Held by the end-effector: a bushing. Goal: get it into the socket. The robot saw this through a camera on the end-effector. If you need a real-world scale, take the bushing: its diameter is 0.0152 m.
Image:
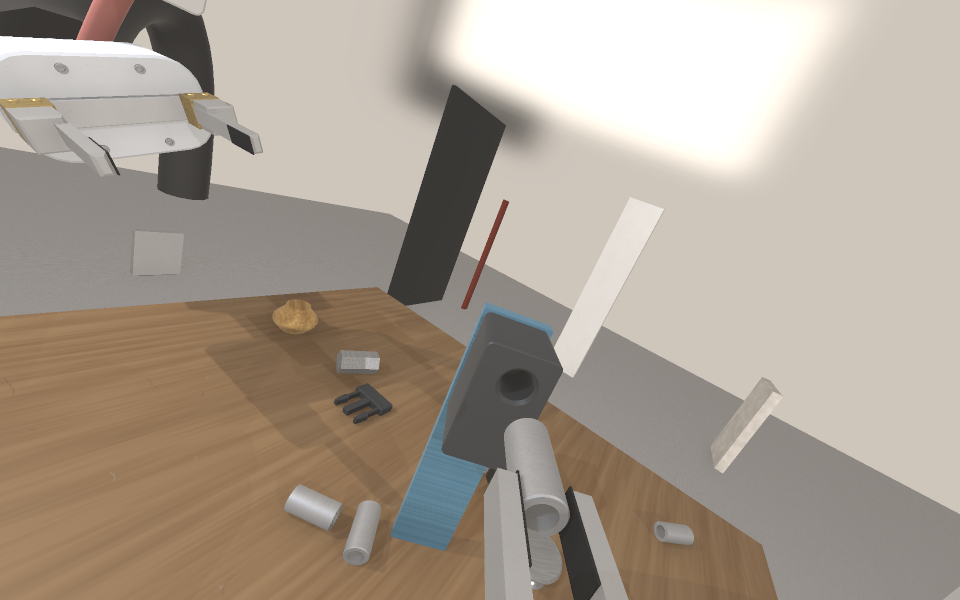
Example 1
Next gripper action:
It's lined up and straight, so slide it straight in.
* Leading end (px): [526, 436]
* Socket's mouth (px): [517, 387]
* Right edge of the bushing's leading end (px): [548, 432]
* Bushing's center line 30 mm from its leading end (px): [540, 517]
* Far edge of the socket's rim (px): [519, 402]
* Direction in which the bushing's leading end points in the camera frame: [0.00, -0.33, 0.95]
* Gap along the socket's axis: 29.6 mm
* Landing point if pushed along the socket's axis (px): [517, 387]
